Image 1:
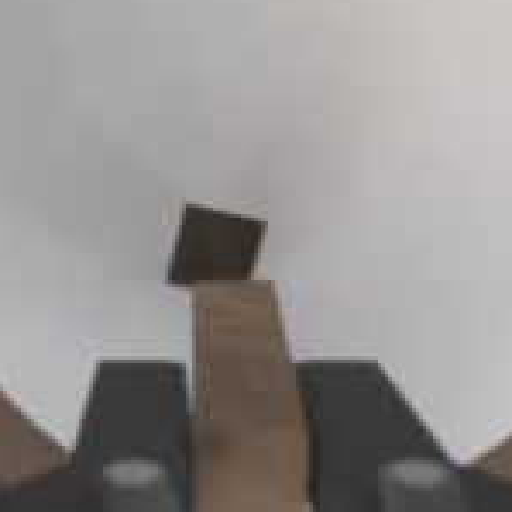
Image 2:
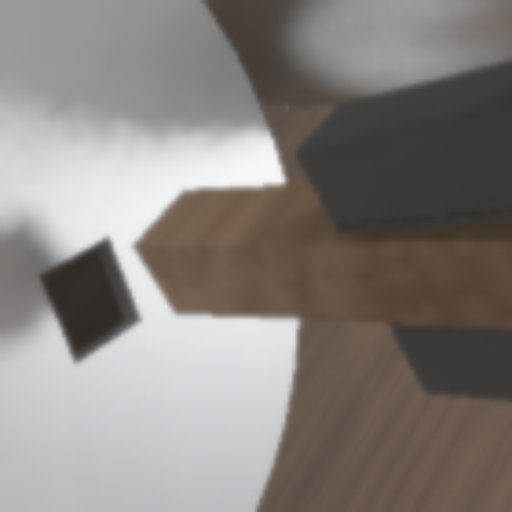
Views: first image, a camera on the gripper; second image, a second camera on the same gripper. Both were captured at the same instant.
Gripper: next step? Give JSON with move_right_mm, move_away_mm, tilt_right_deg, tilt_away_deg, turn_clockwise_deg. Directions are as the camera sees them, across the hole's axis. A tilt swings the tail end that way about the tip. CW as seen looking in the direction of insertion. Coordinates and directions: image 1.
{"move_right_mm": -0.5, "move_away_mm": -6.6, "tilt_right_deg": 2, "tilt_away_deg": 1, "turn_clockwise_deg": 15}

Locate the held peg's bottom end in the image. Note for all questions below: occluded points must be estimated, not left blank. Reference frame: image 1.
(233, 320)

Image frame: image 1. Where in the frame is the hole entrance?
(216, 253)

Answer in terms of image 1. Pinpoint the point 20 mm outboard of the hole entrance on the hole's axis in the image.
(224, 290)

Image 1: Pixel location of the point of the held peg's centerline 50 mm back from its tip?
(247, 459)

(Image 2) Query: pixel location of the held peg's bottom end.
(178, 251)

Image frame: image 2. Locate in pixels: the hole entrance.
(92, 299)

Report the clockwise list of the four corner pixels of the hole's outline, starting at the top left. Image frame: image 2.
(38, 275), (109, 234), (143, 321), (75, 365)

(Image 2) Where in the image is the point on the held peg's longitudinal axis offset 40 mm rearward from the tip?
(447, 249)

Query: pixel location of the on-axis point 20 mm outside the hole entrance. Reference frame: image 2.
(200, 296)

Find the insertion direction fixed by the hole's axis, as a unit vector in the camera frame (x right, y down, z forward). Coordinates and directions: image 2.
[-0.71, 0.00, 0.70]

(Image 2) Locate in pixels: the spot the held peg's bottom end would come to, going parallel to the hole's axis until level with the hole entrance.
(114, 255)

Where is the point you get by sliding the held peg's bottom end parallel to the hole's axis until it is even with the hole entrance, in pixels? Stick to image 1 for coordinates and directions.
(228, 296)
